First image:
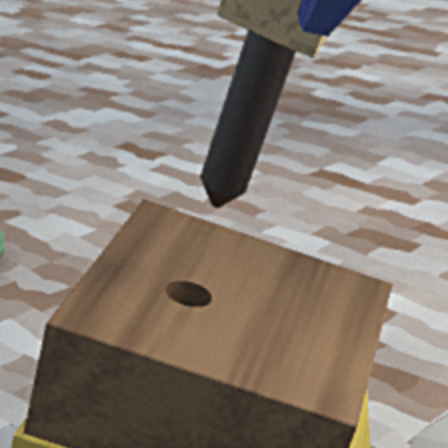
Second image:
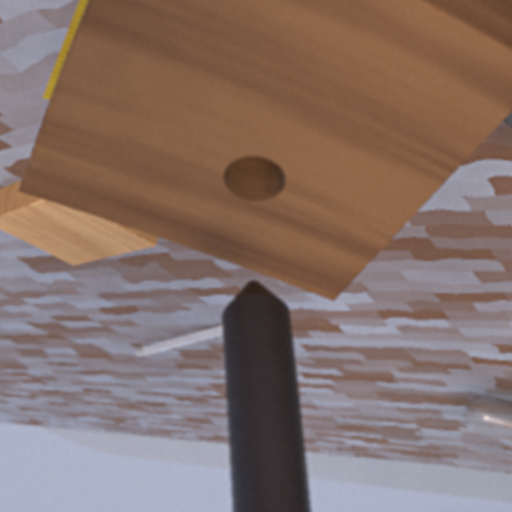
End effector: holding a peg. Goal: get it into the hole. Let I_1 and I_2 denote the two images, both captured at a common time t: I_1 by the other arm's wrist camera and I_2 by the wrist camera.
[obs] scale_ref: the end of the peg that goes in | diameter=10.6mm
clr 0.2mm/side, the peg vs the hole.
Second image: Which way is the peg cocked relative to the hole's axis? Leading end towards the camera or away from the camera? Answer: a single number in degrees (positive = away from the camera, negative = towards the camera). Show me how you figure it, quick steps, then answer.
If it were straight, the peg would be seen about 50° from end-on
It's seen about 49° from end-on
Its back end leans 50 - 49 = 1° towards the camera, so its leading end points away from the camera
Final answer: 1
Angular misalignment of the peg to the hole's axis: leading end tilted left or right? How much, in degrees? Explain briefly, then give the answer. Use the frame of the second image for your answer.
Leading end at (253, 284)
30 mm back along its center line: (267, 448)
If it were straight, that would be at (238, 449)
The difference has a component of 28.6 px right
At about 7.16 px/mm, that's 28.6 / 7.16 = 4.0 mm
Its back end leans asin(4.0 / 30) = 8° that way, so its leading end points left
Final answer: left, 8°
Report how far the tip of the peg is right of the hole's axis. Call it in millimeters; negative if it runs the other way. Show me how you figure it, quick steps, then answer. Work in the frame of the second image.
Leading end at (253, 284), hole at (254, 179)
Gap along the axis ≈ 24.9 mm
Pushed straight in, it lands at (262, 178)
Its miss has a component of 8.0 px right
Scale that way ≈ 5.69 px/mm
Offset = 8.0 / 5.69 = 1.4 mm
Final answer: 1.4
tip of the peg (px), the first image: (215, 204)
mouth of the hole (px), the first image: (188, 293)
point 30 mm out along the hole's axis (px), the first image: (219, 181)
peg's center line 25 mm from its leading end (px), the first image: (248, 111)
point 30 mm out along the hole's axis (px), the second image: (242, 310)
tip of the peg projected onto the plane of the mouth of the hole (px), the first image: (190, 297)
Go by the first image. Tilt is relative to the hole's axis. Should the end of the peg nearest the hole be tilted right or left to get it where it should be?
right
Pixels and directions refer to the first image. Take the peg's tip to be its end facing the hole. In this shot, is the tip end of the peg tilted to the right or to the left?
It's tilted to the left.
